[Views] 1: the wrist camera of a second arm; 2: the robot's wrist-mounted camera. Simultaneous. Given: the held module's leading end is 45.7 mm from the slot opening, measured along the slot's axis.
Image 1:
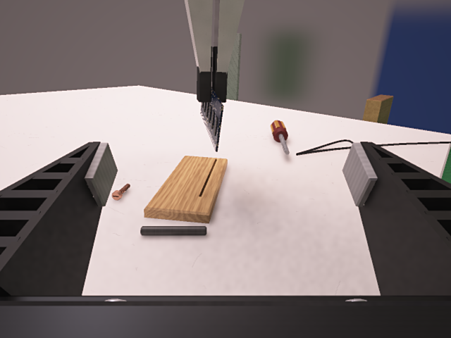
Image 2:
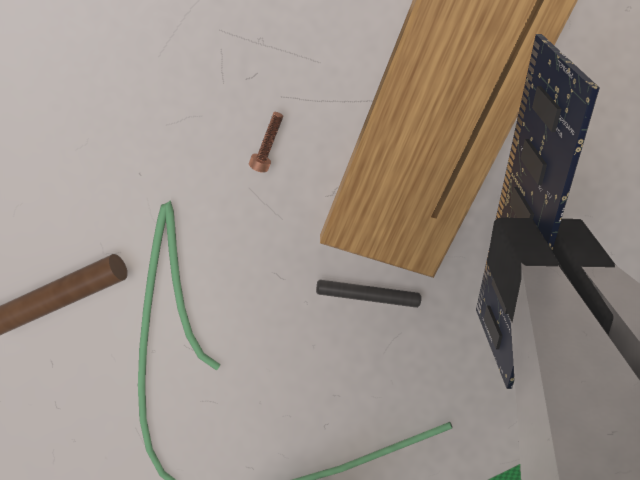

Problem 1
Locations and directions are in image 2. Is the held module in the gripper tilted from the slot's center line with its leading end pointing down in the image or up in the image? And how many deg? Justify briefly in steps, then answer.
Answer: Leading end at [503, 191]
10 mm back along its center line: [514, 211]
If it were straight, that would be at [512, 207]
The difference has a component of 3.7 px down in the image
At about 3.33 px/mm, that's 3.7 / 3.33 = 1.1 mm
Its tail end leans asin(1.1 / 10) = 6° that way, so its leading end points up in the image
=> Up, 6°

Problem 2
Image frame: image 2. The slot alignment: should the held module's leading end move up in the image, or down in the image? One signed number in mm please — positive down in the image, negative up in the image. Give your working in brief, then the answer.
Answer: Leading end at [503, 191], slot at [488, 106]
Gap along the axis ≈ 45.7 mm
Pushed straight in, it lands at [471, 135]
Its miss has a component of 29.4 px down in the image
Scale that way ≈ 2.82 px/mm
Offset = 29.4 / 2.82 = 10.4 mm
=> -10.4

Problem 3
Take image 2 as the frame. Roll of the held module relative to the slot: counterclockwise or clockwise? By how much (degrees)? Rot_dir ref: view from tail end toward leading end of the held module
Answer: Counterclockwise, 18°

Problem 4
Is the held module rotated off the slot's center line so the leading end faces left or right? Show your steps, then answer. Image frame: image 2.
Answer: Leading end at [503, 191]
10 mm back along its center line: [514, 211]
If it were straight, that would be at [512, 207]
The difference has a component of 2.7 px right
At about 3.69 px/mm, that's 2.7 / 3.69 = 0.7 mm
Its tail end leans asin(0.7 / 10) = 4° that way, so its leading end points left
=> Left
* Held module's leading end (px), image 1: [207, 129]
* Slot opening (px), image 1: [209, 175]
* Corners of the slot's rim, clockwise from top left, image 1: [215, 159], [217, 159], [201, 195], [198, 195]
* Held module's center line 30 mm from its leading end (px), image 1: [211, 94]
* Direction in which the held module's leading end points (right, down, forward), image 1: [-0.14, 0.89, 0.44]
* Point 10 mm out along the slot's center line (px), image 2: [494, 116]
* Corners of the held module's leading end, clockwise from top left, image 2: [533, 42], [539, 42], [481, 304], [476, 304]
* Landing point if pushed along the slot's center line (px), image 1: [206, 179]
